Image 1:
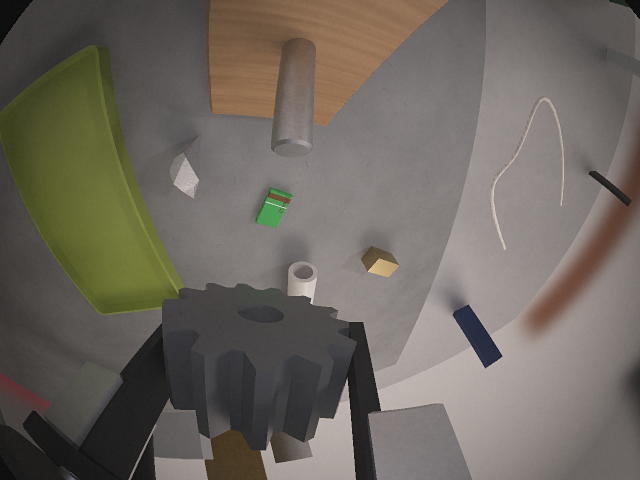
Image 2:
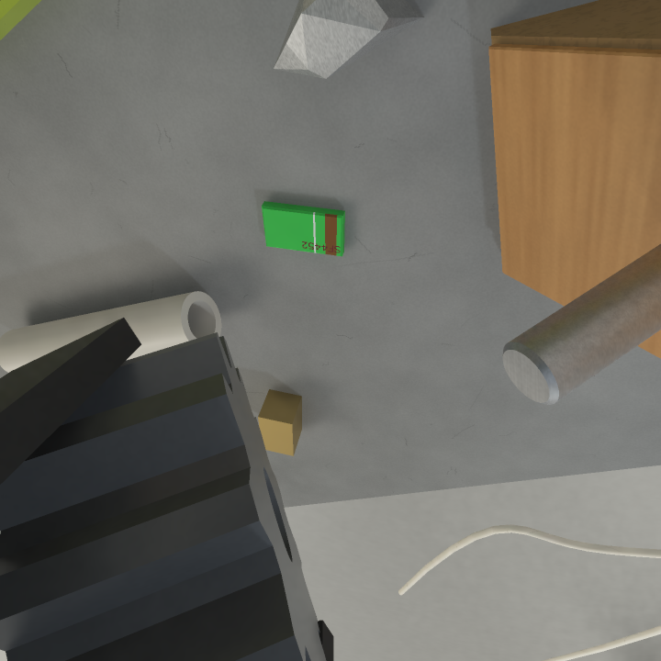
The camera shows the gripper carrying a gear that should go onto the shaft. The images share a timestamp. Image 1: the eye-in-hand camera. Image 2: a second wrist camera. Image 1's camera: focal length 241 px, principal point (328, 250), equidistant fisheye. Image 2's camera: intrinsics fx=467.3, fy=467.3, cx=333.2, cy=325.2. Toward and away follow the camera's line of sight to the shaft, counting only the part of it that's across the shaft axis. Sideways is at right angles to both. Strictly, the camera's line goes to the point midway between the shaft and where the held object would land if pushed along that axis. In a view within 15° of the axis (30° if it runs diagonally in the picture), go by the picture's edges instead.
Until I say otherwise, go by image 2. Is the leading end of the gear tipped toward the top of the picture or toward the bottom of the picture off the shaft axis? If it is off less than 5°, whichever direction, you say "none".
Down
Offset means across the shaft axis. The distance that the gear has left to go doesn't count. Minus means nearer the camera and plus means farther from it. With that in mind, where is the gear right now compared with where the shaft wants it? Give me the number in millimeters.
-7.6 mm
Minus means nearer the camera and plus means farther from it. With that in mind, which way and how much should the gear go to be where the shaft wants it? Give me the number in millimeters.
+7.6 mm
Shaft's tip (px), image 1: (291, 150)
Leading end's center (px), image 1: (260, 312)
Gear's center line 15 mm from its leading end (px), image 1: (255, 361)
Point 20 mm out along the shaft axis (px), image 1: (289, 220)
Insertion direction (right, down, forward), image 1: [0.00, -1.00, 0.01]
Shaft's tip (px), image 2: (525, 376)
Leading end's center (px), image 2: (277, 512)
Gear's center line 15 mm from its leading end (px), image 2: (163, 556)
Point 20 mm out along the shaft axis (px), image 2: (425, 442)
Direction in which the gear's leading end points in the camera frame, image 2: [0.94, -0.30, 0.17]
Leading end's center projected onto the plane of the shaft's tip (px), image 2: (531, 346)
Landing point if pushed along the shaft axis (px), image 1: (263, 145)
